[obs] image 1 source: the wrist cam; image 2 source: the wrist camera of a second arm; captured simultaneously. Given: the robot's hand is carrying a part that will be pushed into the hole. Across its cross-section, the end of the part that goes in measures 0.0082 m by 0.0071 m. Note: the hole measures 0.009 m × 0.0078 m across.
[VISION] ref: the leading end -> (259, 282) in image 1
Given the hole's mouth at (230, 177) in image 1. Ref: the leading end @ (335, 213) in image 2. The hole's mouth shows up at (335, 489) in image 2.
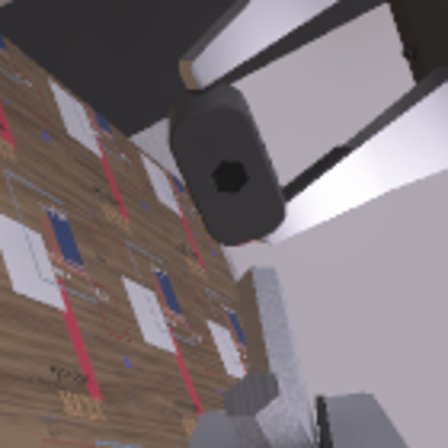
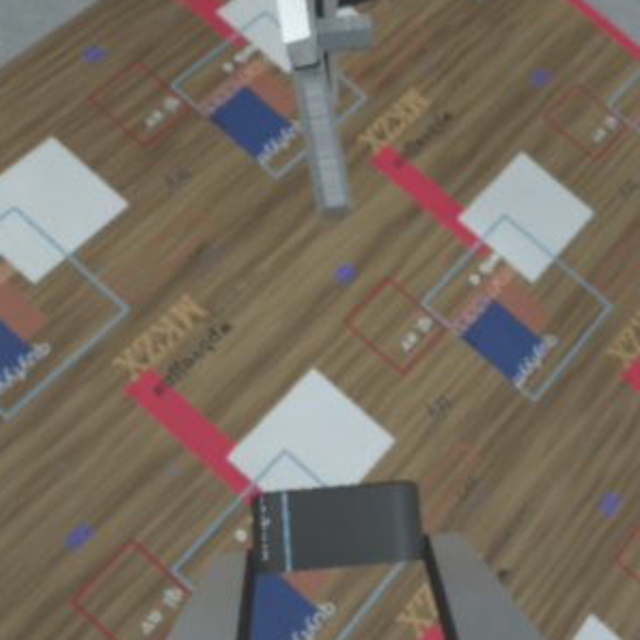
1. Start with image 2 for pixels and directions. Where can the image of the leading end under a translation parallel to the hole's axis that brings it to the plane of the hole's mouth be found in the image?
(358, 486)
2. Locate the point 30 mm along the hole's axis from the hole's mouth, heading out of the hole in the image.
(324, 354)
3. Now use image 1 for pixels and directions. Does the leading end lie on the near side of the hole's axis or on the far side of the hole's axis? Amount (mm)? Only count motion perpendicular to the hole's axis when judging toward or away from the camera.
near side, 5.4 mm
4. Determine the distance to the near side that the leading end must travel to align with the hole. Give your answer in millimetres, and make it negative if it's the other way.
-5.4
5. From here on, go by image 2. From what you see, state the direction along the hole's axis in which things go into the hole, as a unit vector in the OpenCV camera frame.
[0.09, 0.97, -0.21]
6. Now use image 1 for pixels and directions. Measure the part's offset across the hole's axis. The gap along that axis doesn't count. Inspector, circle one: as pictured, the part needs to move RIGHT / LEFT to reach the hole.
Left
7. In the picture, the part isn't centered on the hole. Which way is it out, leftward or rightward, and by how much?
Rightward, 1.5 mm
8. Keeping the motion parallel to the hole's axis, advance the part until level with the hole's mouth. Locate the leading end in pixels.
(232, 154)
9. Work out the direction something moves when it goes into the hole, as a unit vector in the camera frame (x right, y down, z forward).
[-0.15, -0.39, 0.91]
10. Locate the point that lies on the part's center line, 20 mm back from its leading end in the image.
(273, 353)
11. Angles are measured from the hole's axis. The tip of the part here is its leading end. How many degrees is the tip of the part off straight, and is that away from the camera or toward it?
6°, toward the camera
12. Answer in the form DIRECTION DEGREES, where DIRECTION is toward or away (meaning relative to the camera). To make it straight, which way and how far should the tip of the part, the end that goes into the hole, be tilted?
away 6
